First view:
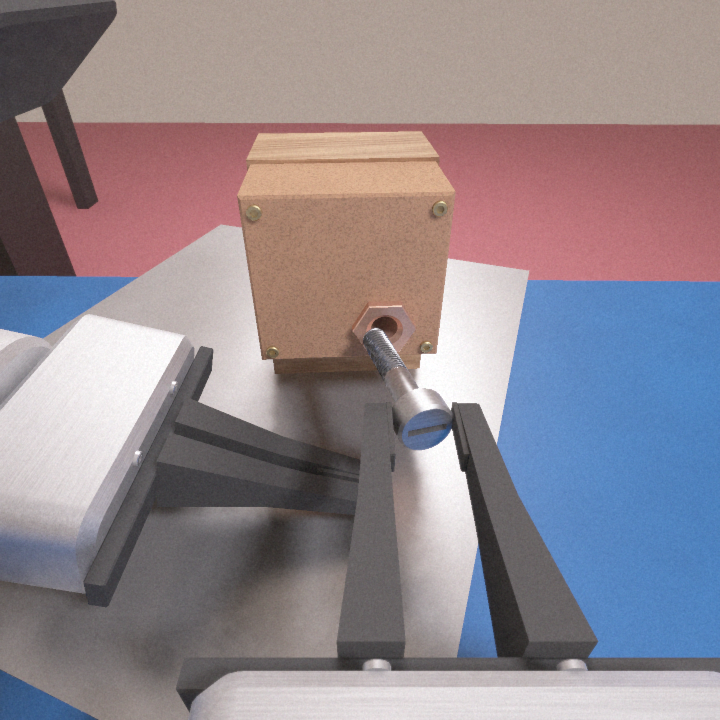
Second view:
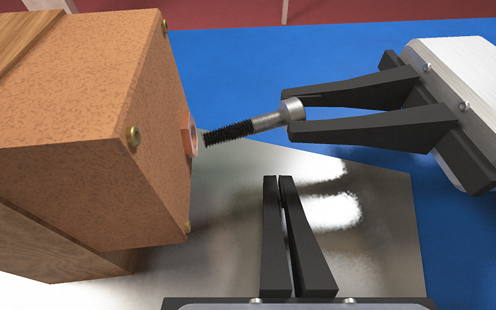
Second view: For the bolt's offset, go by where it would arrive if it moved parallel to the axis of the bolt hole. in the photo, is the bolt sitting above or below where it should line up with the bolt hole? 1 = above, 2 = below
2

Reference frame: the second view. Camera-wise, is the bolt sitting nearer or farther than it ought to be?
nearer

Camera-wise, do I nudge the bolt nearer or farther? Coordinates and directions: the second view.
farther

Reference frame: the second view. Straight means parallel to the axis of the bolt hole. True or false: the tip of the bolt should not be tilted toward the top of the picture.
False

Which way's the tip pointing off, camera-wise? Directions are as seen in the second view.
Toward the camera.

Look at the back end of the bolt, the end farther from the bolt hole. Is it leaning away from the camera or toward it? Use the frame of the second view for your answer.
Away
